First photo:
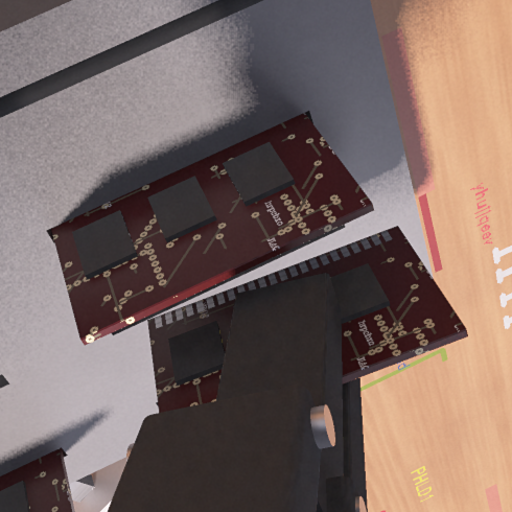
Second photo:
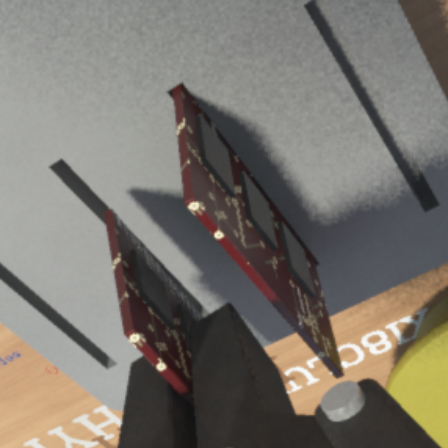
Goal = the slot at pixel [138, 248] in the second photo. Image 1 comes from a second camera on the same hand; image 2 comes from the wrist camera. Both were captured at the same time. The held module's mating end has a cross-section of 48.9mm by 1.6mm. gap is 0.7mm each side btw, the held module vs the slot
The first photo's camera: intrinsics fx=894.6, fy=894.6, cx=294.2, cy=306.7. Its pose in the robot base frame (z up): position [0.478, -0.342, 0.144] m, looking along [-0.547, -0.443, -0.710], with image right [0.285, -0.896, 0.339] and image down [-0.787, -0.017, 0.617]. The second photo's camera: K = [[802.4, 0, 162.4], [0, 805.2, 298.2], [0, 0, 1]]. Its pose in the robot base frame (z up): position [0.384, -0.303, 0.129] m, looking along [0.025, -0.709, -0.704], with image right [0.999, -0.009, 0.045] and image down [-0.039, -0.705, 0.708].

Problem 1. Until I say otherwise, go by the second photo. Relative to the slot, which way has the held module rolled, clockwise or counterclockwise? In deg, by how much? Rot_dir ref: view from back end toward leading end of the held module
clockwise, 1 deg

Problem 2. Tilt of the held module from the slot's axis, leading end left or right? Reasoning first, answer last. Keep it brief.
Leading end at (184, 300)
10 mm back along its center line: (193, 332)
If it were straight, that would be at (187, 340)
The difference has a component of 5.8 px right
At about 5.59 px/mm, that's 5.8 / 5.59 = 1.0 mm
Its back end leans asin(1.0 / 10) = 6° that way, so its leading end points left
Final answer: left

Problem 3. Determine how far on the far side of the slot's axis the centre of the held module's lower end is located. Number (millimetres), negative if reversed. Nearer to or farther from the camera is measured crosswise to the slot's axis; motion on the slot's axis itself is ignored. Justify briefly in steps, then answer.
The second photo: leading end at (184, 300), slot at (138, 248)
The first photo: leading end at (273, 275), slot at (227, 275)
Let g be the gap along the axis, d the offset away from the second photo's camera, and s the offset to the right in the second photo
s ≈ 8.1 mm
In the second photo it looks 9.9 mm out along the axis: 0.66 g + 0.75 d - 0.03 s = 9.9
In the first photo it looks 7.6 mm across the axis (right is positive): 0.84 d + 0.54 s = 7.6
Solving: g = 11.0 mm, d = 3.8 mm
Final answer: 3.8

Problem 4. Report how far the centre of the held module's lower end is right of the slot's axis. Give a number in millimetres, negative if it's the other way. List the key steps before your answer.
Leading end at (184, 300), slot at (138, 248)
Gap along the axis ≈ 10.9 mm
Pushed straight in, it lands at (180, 260)
Its miss has a component of 41.0 px right
Scale that way ≈ 5.1 px/mm
Offset = 41.0 / 5.1 = 8.0 mm
Final answer: 8.0

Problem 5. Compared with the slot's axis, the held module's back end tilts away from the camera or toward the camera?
toward
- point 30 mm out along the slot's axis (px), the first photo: (277, 379)
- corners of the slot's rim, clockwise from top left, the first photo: (106, 325), (342, 215), (345, 227), (112, 335)
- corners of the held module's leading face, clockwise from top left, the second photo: (105, 214), (112, 209), (250, 372), (243, 376)
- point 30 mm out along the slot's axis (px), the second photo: (142, 367)
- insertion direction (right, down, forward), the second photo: [-0.05, -0.71, 0.70]
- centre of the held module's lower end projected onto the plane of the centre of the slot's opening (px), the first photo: (255, 241)

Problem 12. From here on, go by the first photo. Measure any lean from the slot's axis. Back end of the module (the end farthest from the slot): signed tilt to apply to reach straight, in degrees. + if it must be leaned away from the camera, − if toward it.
11°

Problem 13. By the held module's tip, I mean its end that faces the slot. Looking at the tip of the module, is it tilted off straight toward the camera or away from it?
Away

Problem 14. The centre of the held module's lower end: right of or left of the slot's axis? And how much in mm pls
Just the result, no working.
right, 7.8 mm

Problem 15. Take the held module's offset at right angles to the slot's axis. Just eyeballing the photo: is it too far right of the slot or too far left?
It's too far right.
